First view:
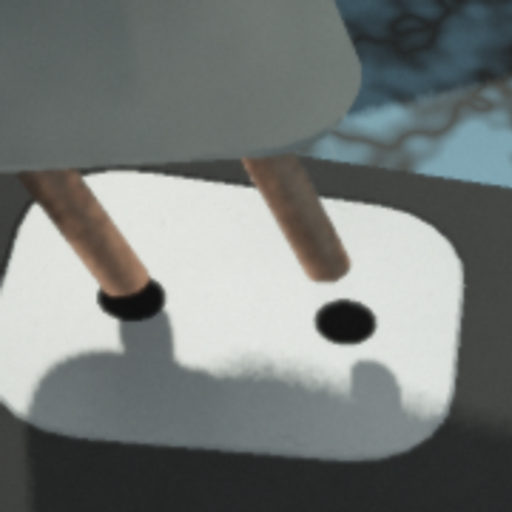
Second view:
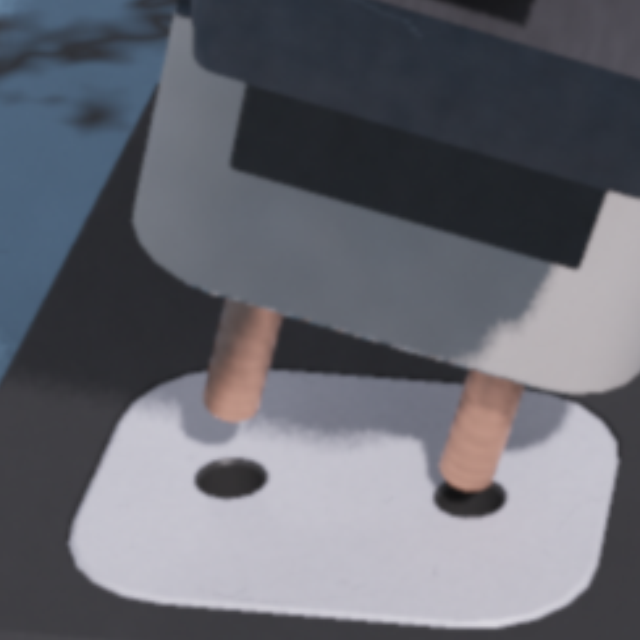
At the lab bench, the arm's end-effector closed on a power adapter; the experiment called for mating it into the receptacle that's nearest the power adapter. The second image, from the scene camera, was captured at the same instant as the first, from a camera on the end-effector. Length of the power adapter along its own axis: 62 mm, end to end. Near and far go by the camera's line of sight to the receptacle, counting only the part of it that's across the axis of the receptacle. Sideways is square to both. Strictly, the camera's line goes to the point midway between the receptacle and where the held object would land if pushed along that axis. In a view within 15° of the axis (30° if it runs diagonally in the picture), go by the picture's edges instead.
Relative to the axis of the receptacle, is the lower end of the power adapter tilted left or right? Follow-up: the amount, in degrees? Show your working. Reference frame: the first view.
Lower end at (230, 278)
20 mm back along its center line: (102, 75)
If it were straight, that would be at (166, 101)
The difference has a component of 53.5 px left
At about 14.12 px/mm, that's 53.5 / 14.12 = 3.8 mm
Its back end leans asin(3.8 / 20) = 11° that way, so its lower end points right
Answer: Right, 11°

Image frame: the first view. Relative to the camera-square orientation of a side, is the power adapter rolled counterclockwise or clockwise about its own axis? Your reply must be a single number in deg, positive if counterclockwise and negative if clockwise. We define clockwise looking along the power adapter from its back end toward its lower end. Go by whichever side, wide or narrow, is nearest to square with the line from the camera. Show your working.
Across its lower end, its midline runs from (106, 285) to (352, 270)
Square to the camera, that would run from (107, 328) to (345, 230)
So it's rolled about 31° clockwise
Answer: -31

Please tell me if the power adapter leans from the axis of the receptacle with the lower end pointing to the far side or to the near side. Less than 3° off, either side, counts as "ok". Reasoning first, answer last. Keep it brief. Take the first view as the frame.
If it were straight, the power adapter would be seen about 42° from end-on
It's seen about 56° from end-on
Its back end leans 56 - 42 = 14° to the far side, so its lower end points to the near side
Answer: Near side

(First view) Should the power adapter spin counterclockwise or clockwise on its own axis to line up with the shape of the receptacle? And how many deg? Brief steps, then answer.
Across its lower end, its midline runs from (106, 285) to (352, 270)
Matched to the receptacle, that would run from (106, 285) to (352, 270)
So it's rolled about 0°
Answer: 0°
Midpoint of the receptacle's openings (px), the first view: (241, 310)
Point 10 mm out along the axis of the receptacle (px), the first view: (214, 235)
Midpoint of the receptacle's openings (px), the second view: (350, 487)
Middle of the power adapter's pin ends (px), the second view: (348, 440)
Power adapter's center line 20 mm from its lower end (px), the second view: (402, 250)
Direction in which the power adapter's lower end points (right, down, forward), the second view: [-0.27, 0.71, 0.65]
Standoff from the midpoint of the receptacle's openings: 4.5 mm
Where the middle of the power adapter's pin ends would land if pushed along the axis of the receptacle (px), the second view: (349, 487)
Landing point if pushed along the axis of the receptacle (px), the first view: (241, 310)
